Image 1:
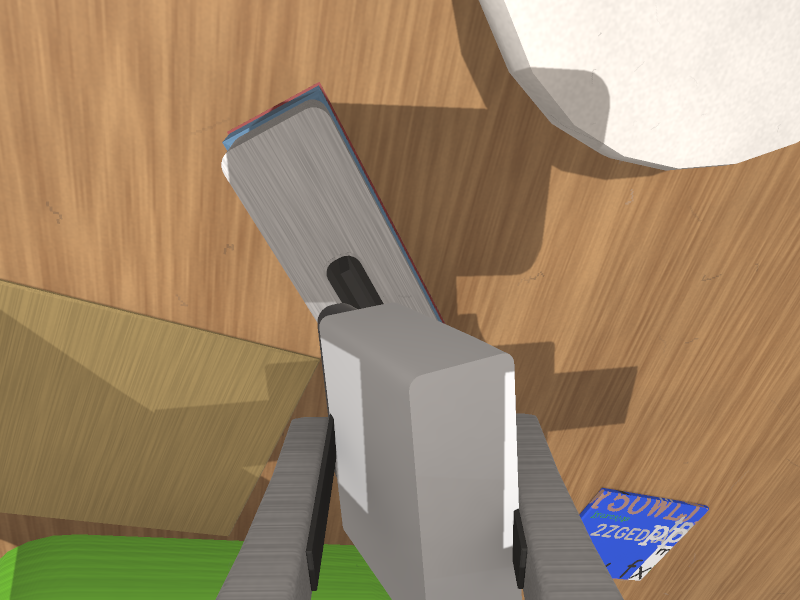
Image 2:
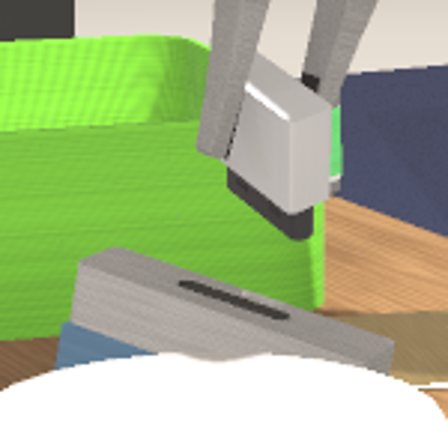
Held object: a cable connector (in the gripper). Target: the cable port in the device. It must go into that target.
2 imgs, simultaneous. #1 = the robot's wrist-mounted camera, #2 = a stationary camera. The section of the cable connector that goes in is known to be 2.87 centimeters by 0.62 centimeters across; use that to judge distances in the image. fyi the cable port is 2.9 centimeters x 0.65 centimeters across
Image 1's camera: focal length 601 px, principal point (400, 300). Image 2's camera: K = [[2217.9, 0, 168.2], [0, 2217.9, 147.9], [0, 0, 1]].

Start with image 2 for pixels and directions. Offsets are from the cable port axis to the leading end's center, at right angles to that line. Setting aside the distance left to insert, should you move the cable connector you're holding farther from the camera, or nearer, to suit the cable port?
Nearer

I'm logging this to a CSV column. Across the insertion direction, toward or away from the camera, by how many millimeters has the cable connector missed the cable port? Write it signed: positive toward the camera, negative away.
-5

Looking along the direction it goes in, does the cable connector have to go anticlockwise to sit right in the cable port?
Yes

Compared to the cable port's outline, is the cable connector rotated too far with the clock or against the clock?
with

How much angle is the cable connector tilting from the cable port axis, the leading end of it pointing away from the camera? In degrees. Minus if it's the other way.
19.2

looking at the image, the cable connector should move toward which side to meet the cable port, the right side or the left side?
the left side

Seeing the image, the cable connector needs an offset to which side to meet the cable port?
The left
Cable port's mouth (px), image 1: (375, 324)
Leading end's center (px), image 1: (345, 395)
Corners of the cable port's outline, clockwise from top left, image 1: (320, 267), (353, 250), (424, 375), (394, 390)
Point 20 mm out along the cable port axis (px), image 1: (389, 379)
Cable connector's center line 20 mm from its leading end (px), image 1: (405, 450)
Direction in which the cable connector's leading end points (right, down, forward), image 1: [-0.45, -0.19, 0.87]
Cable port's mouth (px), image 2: (233, 300)
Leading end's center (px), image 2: (269, 209)
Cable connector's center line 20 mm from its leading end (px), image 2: (269, 138)
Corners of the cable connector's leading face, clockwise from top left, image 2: (222, 185), (243, 176), (317, 234), (295, 244)
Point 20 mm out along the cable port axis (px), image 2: (247, 218)
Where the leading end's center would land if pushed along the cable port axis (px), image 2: (253, 295)
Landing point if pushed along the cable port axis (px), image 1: (337, 333)
